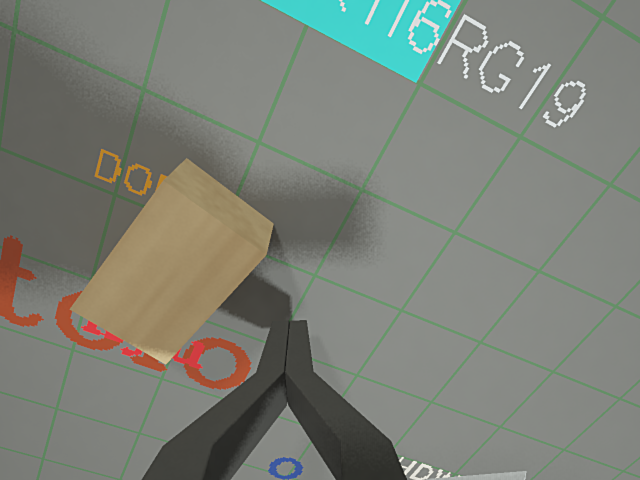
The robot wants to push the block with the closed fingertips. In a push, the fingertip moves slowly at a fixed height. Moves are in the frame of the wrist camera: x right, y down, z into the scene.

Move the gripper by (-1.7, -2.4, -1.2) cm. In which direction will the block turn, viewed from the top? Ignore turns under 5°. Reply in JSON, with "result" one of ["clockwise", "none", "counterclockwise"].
{"result": "counterclockwise"}

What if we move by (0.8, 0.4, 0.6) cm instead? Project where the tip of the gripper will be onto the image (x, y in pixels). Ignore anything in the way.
(320, 345)

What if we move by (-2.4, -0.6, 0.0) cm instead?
(206, 315)
